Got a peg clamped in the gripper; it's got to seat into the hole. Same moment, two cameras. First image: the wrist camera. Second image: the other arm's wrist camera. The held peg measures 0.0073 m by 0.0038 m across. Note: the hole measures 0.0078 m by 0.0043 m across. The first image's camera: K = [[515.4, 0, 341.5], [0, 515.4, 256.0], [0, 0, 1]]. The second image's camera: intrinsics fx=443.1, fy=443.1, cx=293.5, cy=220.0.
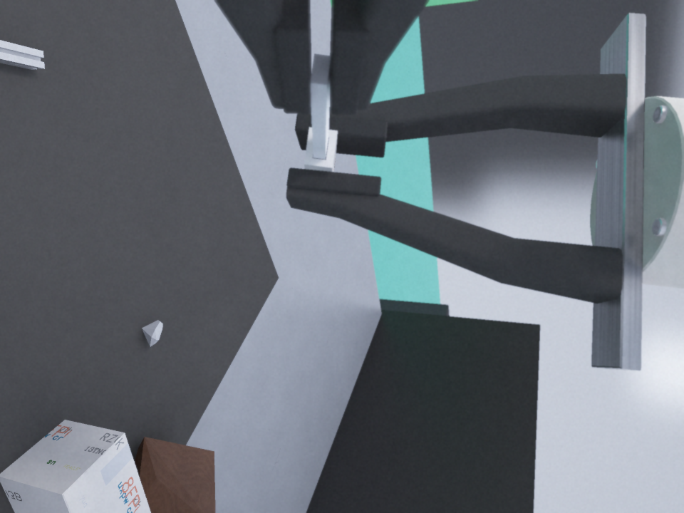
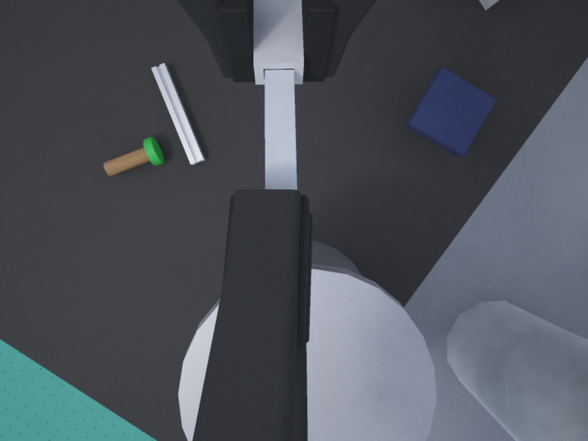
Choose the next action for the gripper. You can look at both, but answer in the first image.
It's lined up and straight, so slide it straight in.

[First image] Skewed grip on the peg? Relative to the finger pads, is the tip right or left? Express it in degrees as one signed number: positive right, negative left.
0

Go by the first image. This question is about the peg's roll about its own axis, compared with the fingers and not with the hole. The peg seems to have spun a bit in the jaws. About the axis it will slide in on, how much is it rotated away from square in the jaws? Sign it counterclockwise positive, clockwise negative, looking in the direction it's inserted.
-7°
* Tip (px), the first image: [320, 147]
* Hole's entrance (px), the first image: [320, 147]
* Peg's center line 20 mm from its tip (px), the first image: [320, 118]
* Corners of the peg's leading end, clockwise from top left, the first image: [316, 135], [328, 137], [325, 159], [313, 157]
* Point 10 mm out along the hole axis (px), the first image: [320, 134]
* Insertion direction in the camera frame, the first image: [-0.04, 0.18, 0.98]
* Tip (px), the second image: [279, 74]
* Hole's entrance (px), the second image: [278, 74]
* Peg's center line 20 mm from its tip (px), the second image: [280, 145]
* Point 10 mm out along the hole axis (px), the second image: [279, 108]
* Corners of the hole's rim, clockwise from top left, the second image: [263, 68], [294, 68], [294, 78], [264, 79]
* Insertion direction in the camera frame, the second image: [-0.03, -0.96, 0.29]
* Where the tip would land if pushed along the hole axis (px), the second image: [279, 74]
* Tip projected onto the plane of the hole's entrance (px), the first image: [320, 147]
